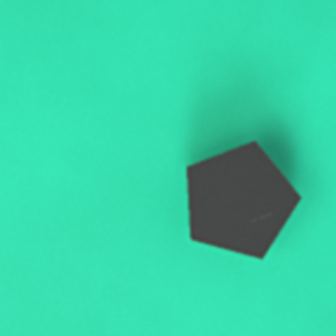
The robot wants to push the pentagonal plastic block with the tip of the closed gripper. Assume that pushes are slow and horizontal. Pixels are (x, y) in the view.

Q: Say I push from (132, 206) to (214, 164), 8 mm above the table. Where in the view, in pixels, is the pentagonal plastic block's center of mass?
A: (237, 200)

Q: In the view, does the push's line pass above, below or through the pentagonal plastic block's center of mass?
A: Above it

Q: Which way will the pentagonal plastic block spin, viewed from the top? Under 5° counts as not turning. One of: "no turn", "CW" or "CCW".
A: CW
